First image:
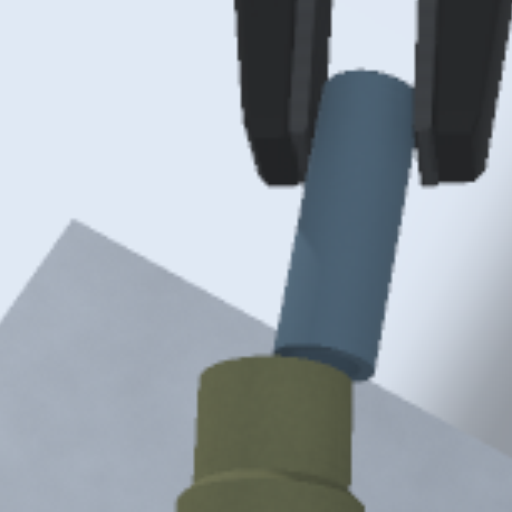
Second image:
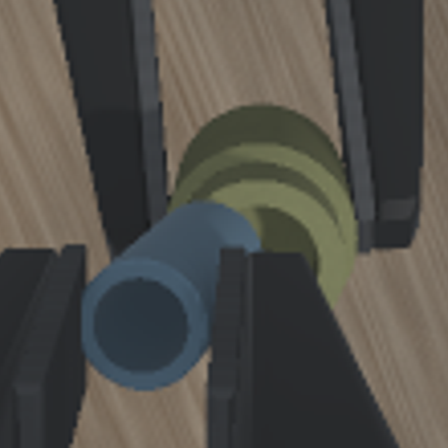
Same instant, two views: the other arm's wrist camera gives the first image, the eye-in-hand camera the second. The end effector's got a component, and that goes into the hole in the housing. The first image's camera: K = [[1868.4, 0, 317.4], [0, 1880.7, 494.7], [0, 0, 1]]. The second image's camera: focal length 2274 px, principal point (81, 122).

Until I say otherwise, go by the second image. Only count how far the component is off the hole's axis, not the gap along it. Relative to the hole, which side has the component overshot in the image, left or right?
Left

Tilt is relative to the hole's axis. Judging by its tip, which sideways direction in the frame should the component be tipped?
Left

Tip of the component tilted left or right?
Right

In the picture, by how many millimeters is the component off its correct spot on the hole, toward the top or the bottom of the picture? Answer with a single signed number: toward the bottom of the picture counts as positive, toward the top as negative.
-0.9 mm

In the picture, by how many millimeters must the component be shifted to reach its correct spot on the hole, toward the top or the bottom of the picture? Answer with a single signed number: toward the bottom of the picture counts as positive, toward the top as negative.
+0.9 mm
